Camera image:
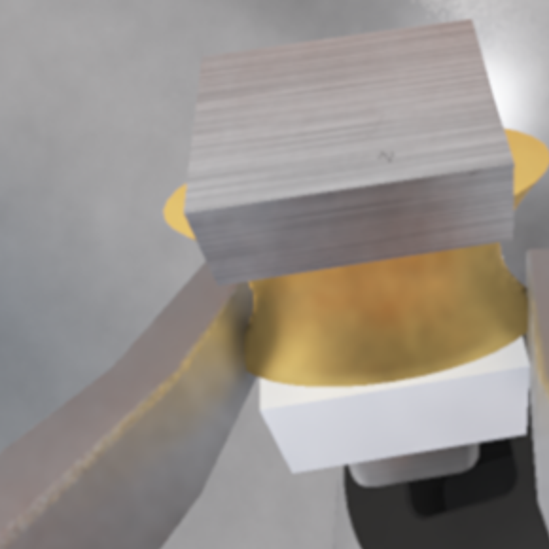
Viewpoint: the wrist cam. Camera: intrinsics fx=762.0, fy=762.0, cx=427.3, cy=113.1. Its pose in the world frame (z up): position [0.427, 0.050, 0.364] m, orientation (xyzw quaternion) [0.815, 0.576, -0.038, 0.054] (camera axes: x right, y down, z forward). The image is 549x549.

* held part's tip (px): (413, 447)
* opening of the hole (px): (459, 472)
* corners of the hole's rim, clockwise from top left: (403, 456), (505, 424), (519, 489), (411, 520)
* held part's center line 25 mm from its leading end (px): (400, 382)
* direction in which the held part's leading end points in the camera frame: [0.07, 0.71, 0.70]
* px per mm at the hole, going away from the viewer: 4.7
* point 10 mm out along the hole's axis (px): (439, 461)
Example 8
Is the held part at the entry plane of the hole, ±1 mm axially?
no
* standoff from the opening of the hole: 21.5 mm
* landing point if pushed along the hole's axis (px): (459, 472)
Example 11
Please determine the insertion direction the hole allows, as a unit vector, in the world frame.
[0.66, 0.10, -0.75]
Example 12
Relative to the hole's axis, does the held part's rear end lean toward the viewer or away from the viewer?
toward
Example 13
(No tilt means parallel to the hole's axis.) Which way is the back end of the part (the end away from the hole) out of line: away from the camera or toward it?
Toward it
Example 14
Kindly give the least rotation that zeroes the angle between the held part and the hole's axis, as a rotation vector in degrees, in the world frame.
[15, 4, 14]
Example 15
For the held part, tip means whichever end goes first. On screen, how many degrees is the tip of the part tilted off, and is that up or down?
17°, down
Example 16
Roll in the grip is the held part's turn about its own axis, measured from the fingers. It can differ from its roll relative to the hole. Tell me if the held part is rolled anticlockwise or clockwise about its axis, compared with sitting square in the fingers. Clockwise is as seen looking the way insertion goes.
anticlockwise
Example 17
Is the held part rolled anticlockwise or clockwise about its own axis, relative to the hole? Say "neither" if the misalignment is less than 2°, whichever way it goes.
neither
